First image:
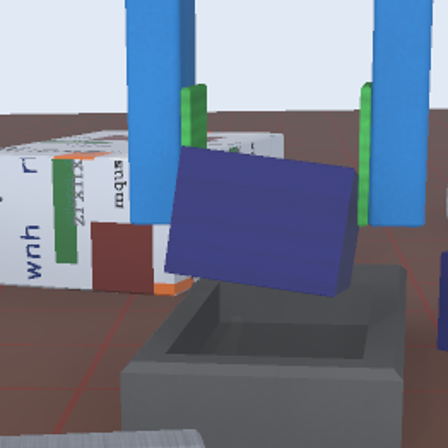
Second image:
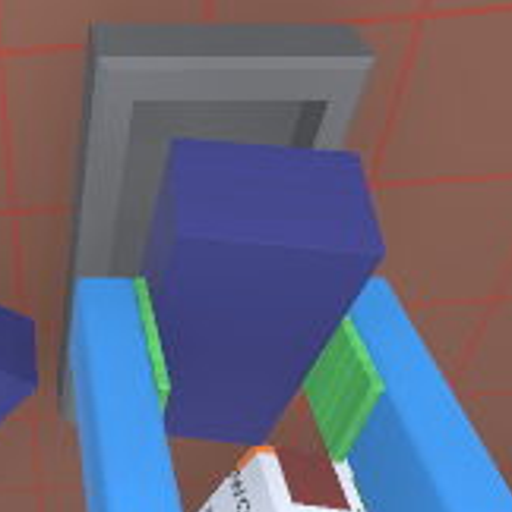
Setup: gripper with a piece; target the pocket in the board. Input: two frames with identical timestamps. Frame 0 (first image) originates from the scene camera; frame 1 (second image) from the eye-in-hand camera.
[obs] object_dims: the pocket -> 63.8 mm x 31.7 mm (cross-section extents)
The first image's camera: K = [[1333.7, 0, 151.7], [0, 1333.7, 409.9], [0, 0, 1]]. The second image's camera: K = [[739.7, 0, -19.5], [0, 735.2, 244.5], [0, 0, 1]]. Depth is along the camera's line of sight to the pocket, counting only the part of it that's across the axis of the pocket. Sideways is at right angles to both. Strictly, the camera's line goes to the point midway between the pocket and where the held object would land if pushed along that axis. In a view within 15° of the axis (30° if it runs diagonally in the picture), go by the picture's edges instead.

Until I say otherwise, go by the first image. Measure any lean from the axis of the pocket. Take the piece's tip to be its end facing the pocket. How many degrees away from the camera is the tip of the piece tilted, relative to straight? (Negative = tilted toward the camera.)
-8°
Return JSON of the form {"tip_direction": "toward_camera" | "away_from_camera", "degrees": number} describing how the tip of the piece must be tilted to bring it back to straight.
{"tip_direction": "away_from_camera", "degrees": 8}
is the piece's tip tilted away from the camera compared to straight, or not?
no
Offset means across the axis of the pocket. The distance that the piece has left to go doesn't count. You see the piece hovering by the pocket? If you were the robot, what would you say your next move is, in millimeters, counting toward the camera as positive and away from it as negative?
-1.3 mm
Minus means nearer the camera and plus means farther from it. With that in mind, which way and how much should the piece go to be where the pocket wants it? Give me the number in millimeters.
+1.3 mm
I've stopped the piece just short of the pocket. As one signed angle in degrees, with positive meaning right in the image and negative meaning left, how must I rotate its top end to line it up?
-8°
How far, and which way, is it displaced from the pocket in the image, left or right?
2.7 mm left
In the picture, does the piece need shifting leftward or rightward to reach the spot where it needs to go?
It needs shifting rightward.
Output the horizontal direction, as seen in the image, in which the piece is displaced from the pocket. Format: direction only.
left
